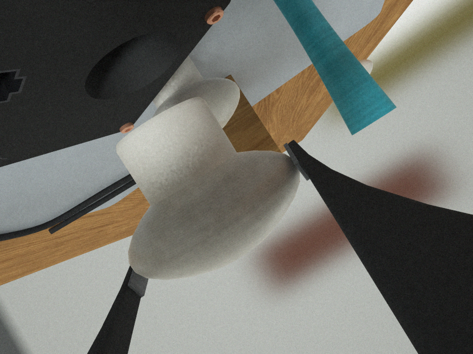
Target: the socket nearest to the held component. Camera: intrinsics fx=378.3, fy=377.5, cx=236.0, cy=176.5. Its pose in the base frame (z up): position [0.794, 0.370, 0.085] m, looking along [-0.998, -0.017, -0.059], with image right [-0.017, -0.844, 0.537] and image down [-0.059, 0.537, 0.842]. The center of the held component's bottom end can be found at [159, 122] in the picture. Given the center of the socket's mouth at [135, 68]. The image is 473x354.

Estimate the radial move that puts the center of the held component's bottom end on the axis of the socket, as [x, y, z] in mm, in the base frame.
[-6.2, -2.3, 0.0]
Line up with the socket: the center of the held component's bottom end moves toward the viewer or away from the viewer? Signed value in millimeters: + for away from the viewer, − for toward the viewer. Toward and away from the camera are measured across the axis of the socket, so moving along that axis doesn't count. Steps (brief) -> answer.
Leading end at [159, 122], socket at [135, 68]
Gap along the axis ≈ 20.9 mm
Pushed straight in, it lands at [122, 64]
Its miss has a component of 8.9 px toward the viewer
Scale that way ≈ 1.47 px/mm
Offset = 8.9 / 1.47 = 6.1 mm
Final answer: 6.1
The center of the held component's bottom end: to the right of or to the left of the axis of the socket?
left
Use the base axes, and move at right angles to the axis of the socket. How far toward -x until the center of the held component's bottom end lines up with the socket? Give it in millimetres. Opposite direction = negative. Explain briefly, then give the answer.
Move to the right ≈ 2.7 mm, along [-0.07, -1.00, 0.00]
Move away from the viewer ≈ 6.0 mm, along [-1.00, 0.07, 0.00]
x: 2.7 × -0.07 + 6.0 × -1.0 = -6.2 mm
Final answer: 6.2
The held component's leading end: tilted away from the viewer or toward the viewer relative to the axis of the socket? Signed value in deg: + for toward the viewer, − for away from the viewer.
9
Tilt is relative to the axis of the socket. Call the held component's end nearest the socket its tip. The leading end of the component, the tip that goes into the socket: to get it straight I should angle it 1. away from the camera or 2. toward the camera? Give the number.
1
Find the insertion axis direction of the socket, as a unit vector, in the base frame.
[0.00, 0.00, -1.00]
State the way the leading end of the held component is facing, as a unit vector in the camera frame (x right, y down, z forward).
[-0.52, -0.85, -0.09]
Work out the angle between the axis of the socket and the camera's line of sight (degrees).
65
